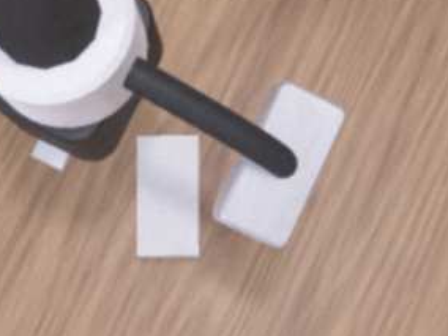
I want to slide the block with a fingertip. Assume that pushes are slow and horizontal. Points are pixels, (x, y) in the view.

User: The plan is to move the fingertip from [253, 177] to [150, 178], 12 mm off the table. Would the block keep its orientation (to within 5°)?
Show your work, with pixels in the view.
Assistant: In the view, it goes mostly left.
The center of mass is at [169, 197].
The push's line passes above the center of mass.
Pushing left, above the center of mass, turns it counterclockwise.
Answer: No
